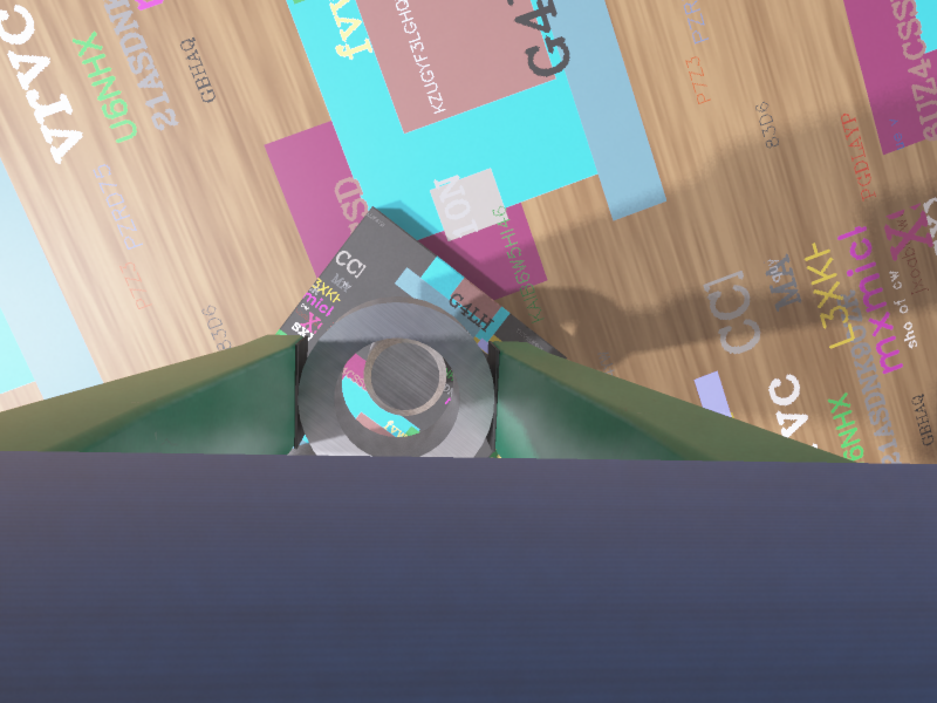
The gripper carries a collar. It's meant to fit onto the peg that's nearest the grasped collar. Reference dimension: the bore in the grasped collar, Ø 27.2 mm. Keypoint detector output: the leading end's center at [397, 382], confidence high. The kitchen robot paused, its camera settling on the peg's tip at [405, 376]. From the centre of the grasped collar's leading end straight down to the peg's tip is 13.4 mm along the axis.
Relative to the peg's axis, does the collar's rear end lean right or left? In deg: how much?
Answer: 0°
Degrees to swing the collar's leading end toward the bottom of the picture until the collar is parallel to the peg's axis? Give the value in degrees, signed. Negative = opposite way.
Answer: 0
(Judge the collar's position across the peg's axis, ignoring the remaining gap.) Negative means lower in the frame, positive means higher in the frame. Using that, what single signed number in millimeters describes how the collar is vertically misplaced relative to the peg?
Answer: +1 mm
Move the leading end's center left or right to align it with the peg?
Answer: Right
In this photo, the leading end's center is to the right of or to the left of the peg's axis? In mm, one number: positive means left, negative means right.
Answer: 2
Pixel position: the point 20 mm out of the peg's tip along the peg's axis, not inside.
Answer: [405, 391]
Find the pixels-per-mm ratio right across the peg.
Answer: 3.8
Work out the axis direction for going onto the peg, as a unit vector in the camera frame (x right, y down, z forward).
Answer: [-0.09, -0.14, 0.99]
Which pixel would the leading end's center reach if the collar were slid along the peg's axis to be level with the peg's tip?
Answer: [398, 373]
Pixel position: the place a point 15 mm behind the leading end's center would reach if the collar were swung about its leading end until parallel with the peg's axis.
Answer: [397, 394]
